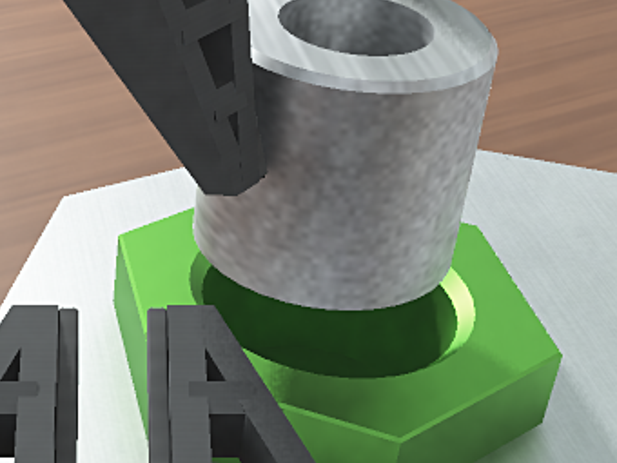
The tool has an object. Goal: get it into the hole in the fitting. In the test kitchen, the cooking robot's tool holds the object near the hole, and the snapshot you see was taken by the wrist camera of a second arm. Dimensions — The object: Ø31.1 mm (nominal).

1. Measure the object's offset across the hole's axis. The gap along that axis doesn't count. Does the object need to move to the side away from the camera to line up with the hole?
Yes
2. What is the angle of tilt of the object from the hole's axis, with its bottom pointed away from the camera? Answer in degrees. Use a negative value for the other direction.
-1
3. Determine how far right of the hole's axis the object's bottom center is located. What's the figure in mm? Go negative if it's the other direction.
-2.3
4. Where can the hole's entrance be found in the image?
[331, 290]
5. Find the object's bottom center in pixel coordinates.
[321, 236]
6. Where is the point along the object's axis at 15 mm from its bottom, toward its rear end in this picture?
[339, 125]
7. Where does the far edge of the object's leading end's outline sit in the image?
[332, 176]
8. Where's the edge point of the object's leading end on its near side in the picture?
[308, 306]
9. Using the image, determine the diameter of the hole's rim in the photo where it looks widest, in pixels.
259
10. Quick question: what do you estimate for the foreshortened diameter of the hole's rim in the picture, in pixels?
141
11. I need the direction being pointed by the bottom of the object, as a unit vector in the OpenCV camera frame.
[-0.06, 0.84, 0.55]
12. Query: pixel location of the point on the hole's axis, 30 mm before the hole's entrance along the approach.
[370, 77]
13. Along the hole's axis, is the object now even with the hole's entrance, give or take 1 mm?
No
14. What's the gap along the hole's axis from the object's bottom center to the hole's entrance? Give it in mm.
11.1 mm
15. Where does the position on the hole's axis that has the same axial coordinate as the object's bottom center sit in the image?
[344, 215]
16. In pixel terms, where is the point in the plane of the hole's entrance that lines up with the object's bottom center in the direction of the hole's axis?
[308, 312]
